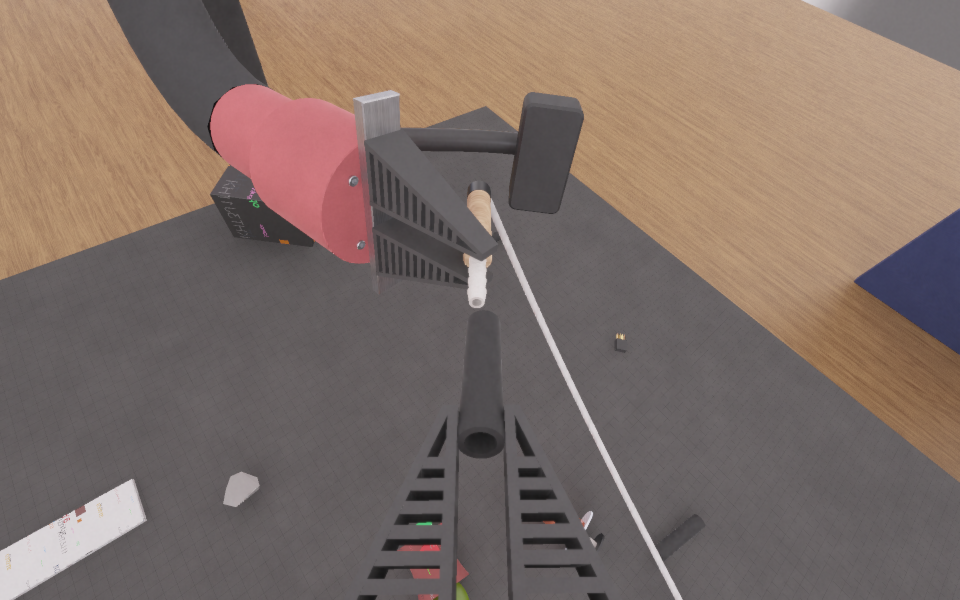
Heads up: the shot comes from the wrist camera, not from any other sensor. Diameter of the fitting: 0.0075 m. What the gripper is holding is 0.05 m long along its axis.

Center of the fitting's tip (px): [476, 302]
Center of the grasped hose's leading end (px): [483, 323]
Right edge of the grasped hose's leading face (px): [500, 324]
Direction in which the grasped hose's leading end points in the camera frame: [0.02, -0.53, 0.85]
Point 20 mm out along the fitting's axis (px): [475, 342]
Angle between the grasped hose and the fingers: 23°
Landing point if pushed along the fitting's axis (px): [483, 293]
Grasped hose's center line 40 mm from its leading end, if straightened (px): [483, 430]
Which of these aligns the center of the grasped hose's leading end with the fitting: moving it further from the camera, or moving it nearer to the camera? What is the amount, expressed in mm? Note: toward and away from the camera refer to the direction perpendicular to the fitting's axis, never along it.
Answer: Further, 4.6 mm
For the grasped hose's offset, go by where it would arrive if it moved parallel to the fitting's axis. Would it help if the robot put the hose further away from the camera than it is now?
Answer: Yes
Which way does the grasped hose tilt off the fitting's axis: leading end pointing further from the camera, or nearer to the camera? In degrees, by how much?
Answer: Further, 11°
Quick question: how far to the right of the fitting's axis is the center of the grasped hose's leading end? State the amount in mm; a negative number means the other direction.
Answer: 2.6
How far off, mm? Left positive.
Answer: -2.6 mm
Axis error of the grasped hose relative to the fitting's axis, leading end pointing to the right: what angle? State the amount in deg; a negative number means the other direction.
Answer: 1
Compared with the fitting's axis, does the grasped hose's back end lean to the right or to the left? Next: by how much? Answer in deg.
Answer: Left, 1°
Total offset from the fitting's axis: 5.2 mm
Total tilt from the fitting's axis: 11°
